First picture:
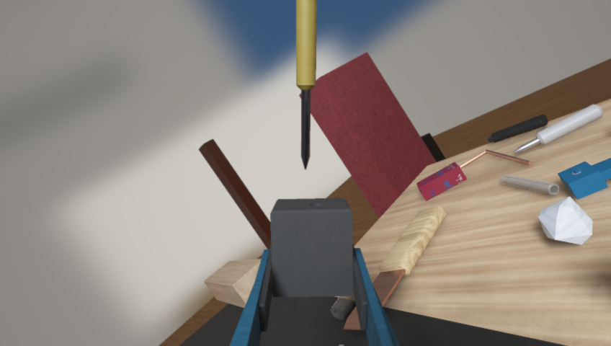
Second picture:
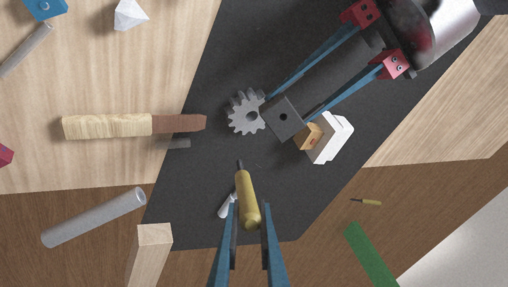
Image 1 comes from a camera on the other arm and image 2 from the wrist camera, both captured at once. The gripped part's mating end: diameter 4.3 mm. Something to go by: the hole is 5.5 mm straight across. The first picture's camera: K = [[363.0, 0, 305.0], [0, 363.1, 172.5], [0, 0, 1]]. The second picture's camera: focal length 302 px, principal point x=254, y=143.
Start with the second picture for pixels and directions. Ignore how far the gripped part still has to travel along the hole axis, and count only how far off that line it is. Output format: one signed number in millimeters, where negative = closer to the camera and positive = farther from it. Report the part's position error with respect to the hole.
25.7
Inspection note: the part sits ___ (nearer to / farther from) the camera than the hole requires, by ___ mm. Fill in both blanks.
Farther from, 25.7 mm
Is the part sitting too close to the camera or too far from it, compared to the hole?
Too far
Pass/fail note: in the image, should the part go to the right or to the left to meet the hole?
To the right
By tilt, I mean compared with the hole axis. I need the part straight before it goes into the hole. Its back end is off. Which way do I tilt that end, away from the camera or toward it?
Away from the camera.
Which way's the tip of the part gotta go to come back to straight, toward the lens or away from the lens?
Toward
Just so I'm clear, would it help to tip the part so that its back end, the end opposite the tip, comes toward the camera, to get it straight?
No
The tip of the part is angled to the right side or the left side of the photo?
It is angled to the left side.
